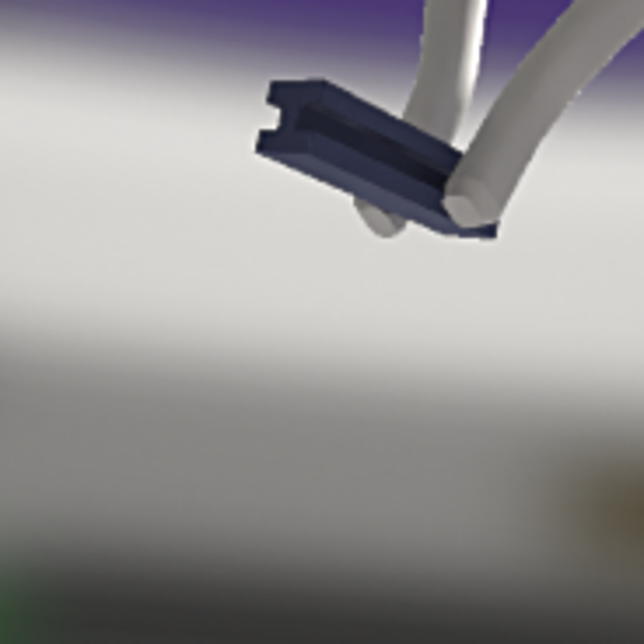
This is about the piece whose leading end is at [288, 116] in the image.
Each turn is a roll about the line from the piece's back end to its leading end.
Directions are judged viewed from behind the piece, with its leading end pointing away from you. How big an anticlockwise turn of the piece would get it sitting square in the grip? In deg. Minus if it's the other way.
-9
